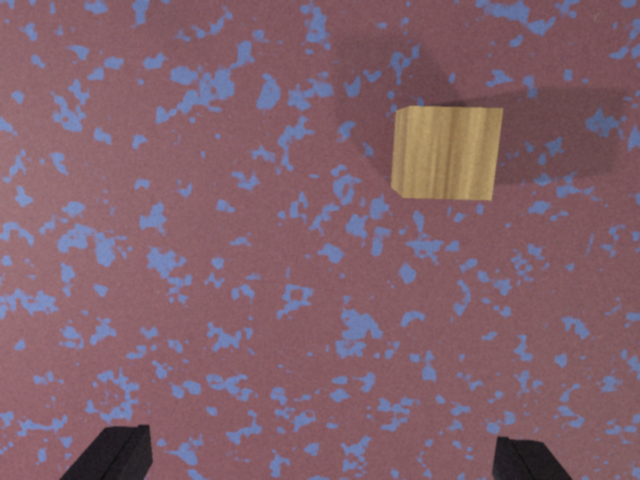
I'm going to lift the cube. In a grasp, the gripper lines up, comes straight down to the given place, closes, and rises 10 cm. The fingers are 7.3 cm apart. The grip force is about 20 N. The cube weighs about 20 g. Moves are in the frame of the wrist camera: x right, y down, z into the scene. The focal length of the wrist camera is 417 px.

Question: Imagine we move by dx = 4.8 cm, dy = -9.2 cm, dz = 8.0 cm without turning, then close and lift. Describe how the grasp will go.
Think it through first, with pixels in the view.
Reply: Open fingertips: (348, 120) and (529, 124)
Their height above the table: 0.9 cm
Way in: clear.
The fingers overlap it by 2.4 cm from their tips.
Width at the pads: 3.1 cm
Once gripped, the pads press on it head-on.
Weight: about 20 g
Center of mass: (440, 152), 1.4 cm horizontally from the middle of where it's gripped
The pads can hold that.
Answer: It's held firmly, and lifts cleanly.

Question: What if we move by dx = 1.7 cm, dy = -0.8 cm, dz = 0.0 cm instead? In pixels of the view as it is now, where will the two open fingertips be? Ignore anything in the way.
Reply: (229, 404) and (573, 415)
